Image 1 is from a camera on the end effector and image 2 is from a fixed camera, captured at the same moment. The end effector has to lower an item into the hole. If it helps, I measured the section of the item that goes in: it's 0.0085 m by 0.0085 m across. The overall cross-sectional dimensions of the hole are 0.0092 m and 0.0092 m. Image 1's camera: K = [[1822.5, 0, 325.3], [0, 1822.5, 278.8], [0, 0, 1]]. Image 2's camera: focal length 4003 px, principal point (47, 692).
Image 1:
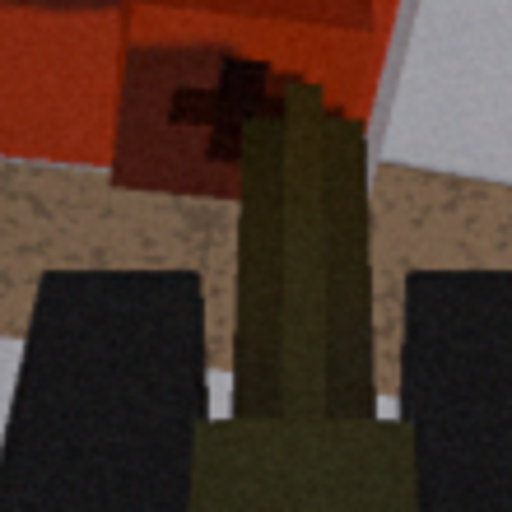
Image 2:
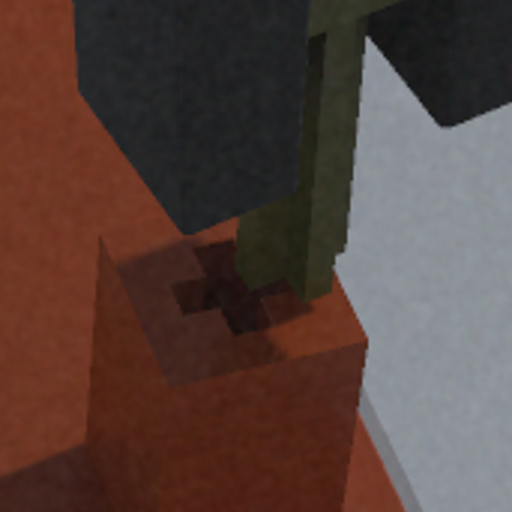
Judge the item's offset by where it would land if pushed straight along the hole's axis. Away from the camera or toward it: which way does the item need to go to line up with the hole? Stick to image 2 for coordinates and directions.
toward

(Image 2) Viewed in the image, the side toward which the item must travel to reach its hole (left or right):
Left

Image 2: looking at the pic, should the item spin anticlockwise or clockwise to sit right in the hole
clockwise
